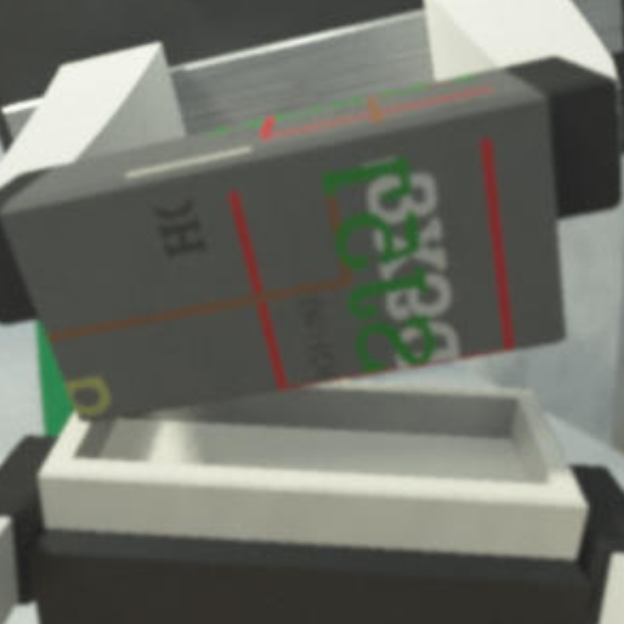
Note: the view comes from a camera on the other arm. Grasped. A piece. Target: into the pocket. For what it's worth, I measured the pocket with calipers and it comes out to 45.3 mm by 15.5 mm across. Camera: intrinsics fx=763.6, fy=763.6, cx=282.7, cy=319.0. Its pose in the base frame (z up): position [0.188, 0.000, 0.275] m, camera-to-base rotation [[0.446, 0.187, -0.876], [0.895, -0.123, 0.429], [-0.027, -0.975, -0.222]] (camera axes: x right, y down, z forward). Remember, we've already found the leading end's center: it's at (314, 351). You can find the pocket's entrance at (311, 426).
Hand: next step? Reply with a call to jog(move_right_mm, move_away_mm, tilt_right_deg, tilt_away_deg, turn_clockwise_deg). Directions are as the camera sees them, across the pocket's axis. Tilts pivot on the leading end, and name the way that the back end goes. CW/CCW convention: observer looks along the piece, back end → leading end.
jog(0.0, 0.1, 14, 0, 1)
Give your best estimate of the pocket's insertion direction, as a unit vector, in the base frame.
[-0.22, 0.05, -0.97]
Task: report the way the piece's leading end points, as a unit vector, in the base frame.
[-0.09, 0.26, -0.96]
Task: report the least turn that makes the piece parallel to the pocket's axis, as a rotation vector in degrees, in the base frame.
[-12, 7, 3]
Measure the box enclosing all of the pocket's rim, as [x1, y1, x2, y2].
[71, 377, 554, 485]
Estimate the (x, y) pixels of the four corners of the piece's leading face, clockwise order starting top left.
(123, 358), (521, 286), (556, 343), (91, 422)
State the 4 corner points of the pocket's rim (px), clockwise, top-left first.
(113, 377), (518, 398), (554, 485), (71, 458)
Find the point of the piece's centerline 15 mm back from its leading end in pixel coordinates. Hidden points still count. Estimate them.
(281, 206)
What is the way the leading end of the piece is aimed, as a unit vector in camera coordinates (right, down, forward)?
[0.22, 0.89, 0.40]
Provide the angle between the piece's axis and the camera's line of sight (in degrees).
63.4
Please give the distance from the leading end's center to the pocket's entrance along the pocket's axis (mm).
9
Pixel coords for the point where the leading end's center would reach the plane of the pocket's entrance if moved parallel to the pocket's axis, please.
(311, 426)
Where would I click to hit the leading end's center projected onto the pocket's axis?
(315, 351)
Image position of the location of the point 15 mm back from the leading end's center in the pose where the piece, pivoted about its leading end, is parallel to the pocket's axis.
(321, 203)
